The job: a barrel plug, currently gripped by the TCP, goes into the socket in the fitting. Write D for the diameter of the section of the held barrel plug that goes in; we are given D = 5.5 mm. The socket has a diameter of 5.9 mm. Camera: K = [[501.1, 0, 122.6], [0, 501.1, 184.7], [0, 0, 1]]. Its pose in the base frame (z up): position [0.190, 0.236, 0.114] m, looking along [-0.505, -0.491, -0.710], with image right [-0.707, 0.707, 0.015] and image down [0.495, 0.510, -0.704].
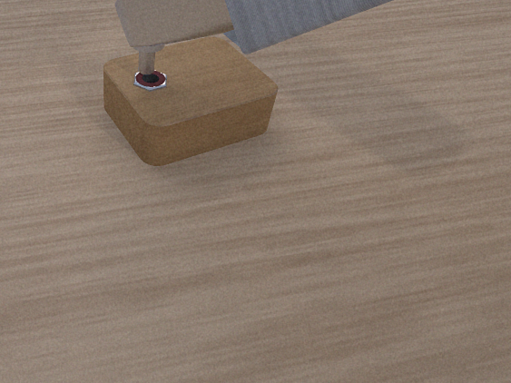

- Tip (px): [145, 72]
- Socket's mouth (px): [150, 78]
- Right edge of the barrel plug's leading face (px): [151, 72]
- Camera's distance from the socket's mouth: 17.5 cm
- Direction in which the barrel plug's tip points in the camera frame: [-0.02, 0.69, 0.72]
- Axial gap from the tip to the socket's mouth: 1.1 mm
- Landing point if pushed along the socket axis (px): [145, 74]
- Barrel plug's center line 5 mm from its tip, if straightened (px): [146, 59]
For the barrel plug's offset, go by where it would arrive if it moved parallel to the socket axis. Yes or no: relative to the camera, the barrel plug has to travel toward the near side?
Yes
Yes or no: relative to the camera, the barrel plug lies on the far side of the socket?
Yes
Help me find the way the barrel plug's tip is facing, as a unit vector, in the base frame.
[-0.01, -0.02, -1.00]
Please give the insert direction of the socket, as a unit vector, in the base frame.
[0.00, 0.00, -1.00]
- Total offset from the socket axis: 2.7 mm
